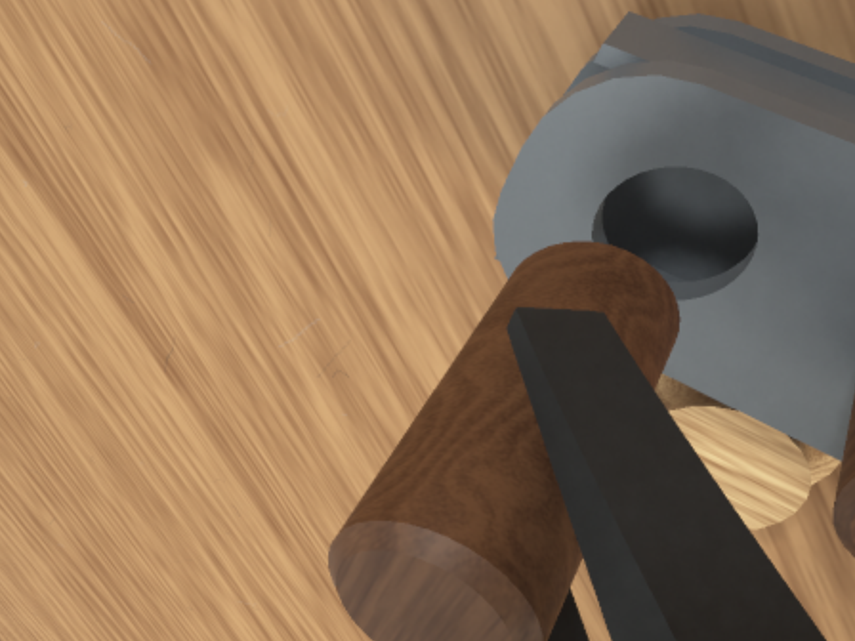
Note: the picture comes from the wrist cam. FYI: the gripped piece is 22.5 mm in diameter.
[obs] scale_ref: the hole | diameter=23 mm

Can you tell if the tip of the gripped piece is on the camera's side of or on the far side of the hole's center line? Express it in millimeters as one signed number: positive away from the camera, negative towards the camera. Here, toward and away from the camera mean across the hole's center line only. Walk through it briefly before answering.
Leading end at (591, 307), hole at (670, 236)
Gap along the axis ≈ 28.1 mm
Pushed straight in, it lands at (642, 213)
Its miss has a component of 13.0 px towards the camera
Scale that way ≈ 6.08 px/mm
Offset = 13.0 / 6.08 = 2.1 mm
Answer: -2.1
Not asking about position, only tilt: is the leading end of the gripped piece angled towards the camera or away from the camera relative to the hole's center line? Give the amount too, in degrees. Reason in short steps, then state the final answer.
Leading end at (591, 307)
50 mm back along its center line: (448, 565)
If it were straight, that would be at (452, 558)
The difference has a component of 8.0 px away from the camera
At about 5.92 px/mm, that's 8.0 / 5.92 = 1.4 mm
Its tail end leans asin(1.4 / 50) = 2° that way, so its leading end points towards the camera
Answer: 2° towards
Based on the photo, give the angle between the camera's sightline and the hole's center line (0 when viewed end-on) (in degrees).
29
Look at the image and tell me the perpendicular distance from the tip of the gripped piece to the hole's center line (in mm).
5.6
